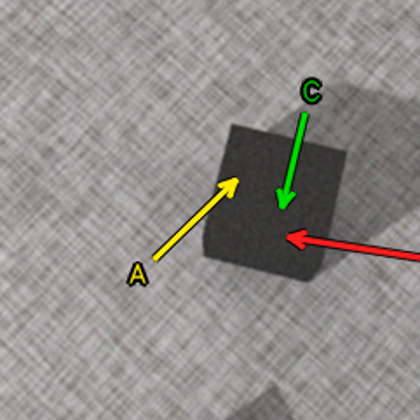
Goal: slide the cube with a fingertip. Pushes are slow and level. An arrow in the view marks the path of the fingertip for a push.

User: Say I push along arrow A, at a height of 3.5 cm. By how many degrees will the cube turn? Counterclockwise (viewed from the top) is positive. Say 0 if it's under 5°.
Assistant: -23
